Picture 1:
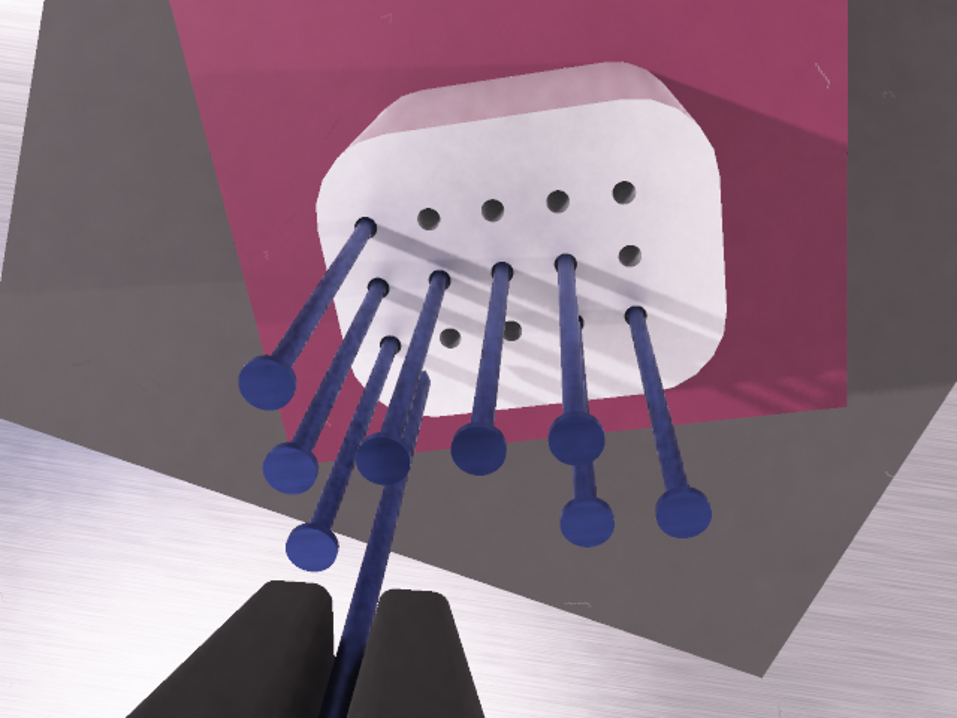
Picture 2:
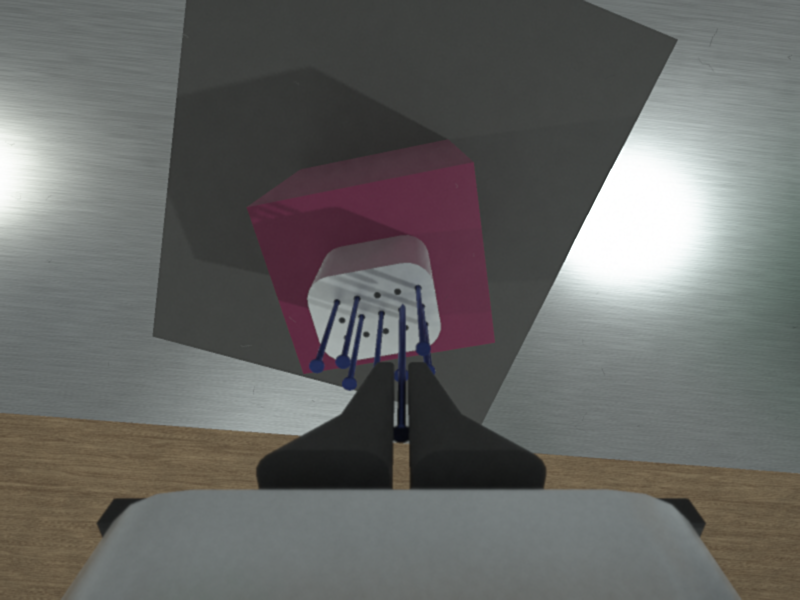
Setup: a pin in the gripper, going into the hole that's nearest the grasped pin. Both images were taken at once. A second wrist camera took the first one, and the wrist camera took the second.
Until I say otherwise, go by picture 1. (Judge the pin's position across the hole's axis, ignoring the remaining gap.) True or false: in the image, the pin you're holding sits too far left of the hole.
True

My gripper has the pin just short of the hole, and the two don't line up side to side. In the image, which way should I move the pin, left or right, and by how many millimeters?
Right, 2.2 mm
